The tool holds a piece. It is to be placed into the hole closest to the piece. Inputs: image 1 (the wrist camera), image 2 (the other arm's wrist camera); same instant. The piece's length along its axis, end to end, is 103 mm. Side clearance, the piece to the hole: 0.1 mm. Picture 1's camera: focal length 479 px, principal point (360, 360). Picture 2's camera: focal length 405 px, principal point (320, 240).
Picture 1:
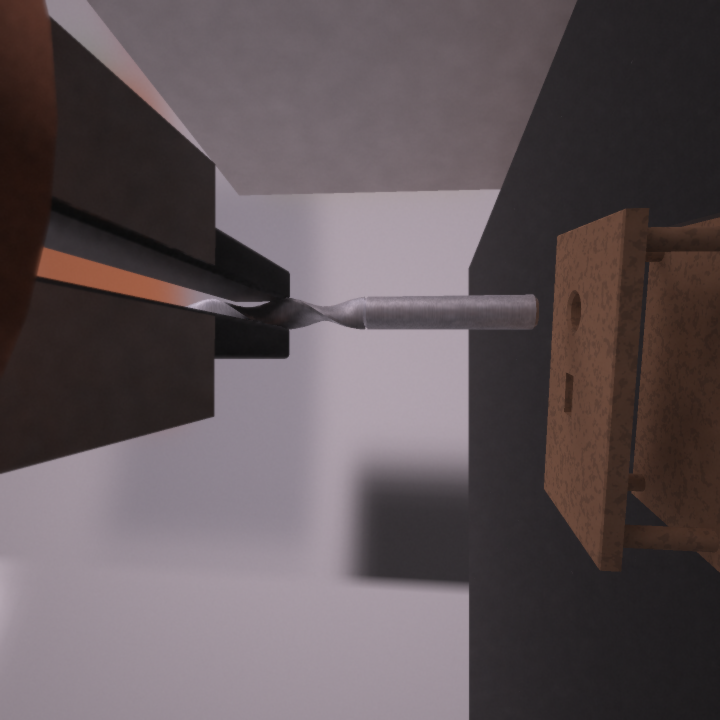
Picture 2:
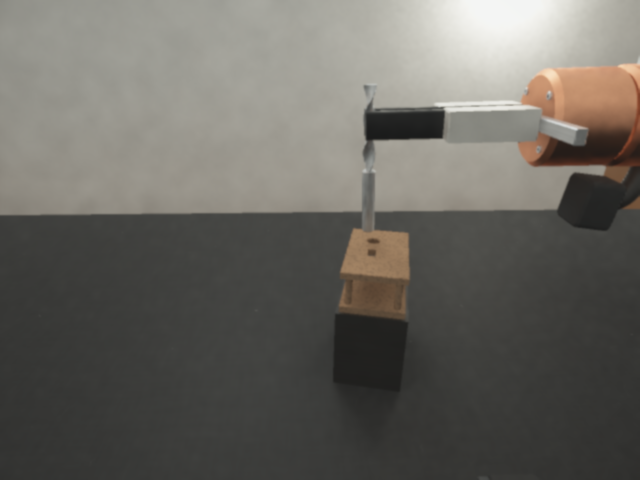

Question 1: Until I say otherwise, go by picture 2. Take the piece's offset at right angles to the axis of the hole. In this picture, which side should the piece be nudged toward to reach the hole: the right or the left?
It should be nudged toward the right.
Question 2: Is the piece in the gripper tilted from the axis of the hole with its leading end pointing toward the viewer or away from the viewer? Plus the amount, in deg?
1 degree away
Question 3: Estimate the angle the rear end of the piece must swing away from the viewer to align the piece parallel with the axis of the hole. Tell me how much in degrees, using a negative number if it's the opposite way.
+1
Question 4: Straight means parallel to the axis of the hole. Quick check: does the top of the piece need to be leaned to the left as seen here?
No.
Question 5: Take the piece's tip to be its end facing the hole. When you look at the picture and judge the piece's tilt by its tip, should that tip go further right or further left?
The tip should go further left.
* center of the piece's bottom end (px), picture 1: (536, 312)
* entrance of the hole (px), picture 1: (573, 312)
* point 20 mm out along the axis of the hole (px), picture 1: (493, 311)
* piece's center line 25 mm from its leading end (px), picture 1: (441, 312)
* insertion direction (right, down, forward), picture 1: [0.99, 0.01, -0.10]
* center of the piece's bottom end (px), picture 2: (367, 230)
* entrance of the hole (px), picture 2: (373, 240)
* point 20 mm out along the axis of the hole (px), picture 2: (375, 216)
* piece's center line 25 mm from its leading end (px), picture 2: (368, 199)
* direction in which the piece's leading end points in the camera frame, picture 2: [0.03, 0.91, 0.41]
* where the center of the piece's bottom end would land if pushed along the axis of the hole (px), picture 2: (367, 240)
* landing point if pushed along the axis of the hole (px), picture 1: (567, 312)
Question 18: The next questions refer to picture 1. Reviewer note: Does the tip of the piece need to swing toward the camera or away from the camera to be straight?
The tip needs to swing 3° away from the camera.
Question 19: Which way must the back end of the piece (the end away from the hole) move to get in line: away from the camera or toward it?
Toward it
